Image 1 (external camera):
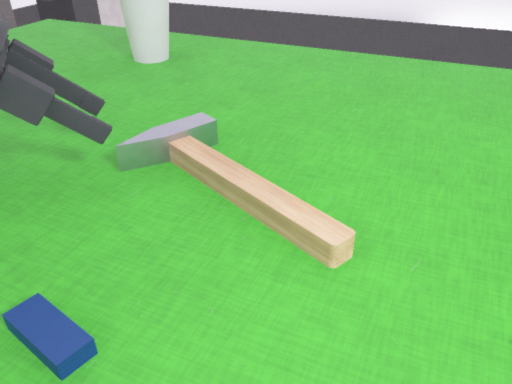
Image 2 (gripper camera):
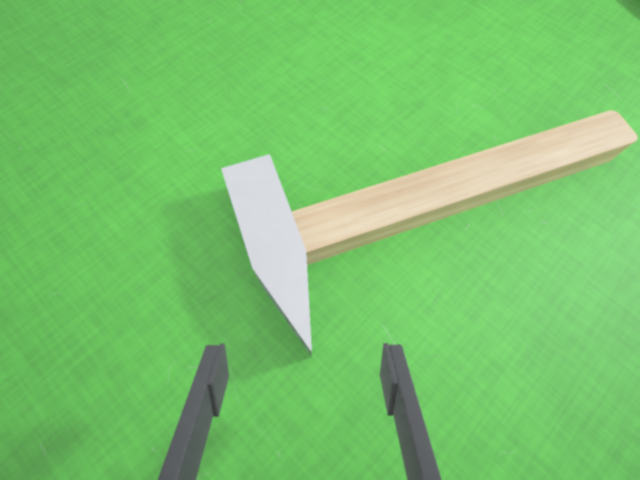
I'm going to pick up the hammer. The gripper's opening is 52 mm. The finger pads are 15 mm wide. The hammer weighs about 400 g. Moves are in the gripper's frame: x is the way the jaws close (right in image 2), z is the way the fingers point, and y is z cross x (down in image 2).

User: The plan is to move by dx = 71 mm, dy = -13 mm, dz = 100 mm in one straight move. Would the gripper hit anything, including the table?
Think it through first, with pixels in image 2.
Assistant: Path of the gripper's tip: (304, 359) to (434, 209)
Height above the table: 47 mm to -8 mm
After 39 mm, a finger hits the hammer at (296, 308).
Answer: Yes

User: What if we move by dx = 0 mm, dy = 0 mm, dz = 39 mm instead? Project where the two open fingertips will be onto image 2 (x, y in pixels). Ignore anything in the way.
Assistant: (245, 292) and (366, 292)

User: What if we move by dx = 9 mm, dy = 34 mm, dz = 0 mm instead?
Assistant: (260, 425) and (397, 424)

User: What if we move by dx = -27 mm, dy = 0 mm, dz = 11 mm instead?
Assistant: (157, 337) and (301, 336)

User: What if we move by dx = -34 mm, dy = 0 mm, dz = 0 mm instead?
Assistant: (127, 359) and (282, 359)
